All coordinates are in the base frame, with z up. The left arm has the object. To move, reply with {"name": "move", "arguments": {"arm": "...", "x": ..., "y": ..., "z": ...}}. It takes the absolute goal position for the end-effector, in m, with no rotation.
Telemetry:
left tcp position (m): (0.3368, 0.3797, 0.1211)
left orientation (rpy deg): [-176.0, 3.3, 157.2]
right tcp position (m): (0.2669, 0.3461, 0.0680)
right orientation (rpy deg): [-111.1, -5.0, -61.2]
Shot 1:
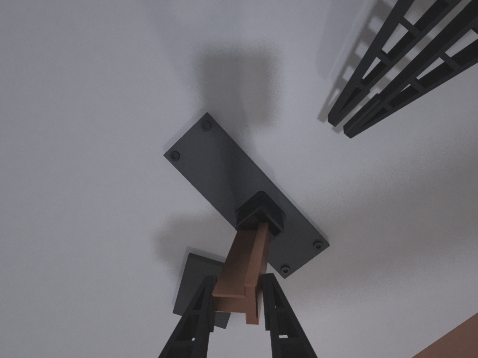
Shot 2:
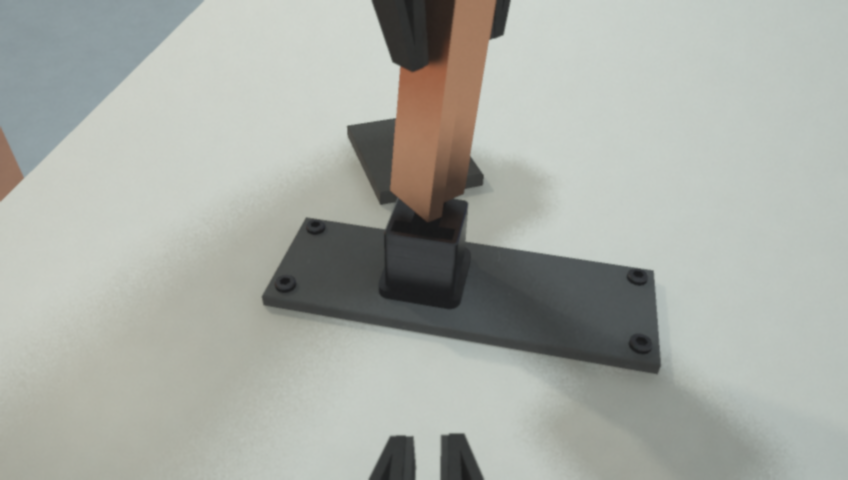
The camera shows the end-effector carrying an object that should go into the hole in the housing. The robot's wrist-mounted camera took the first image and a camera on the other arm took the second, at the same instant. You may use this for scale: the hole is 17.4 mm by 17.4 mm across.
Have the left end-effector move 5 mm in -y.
{"name": "move", "arguments": {"arm": "left", "x": 0.3368, "y": 0.3747, "z": 0.1211}}
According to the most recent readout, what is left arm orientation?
[-176.0, 3.3, 157.2]
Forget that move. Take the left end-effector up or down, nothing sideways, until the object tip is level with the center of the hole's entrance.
{"name": "move", "arguments": {"arm": "left", "x": 0.3368, "y": 0.3797, "z": 0.1176}}
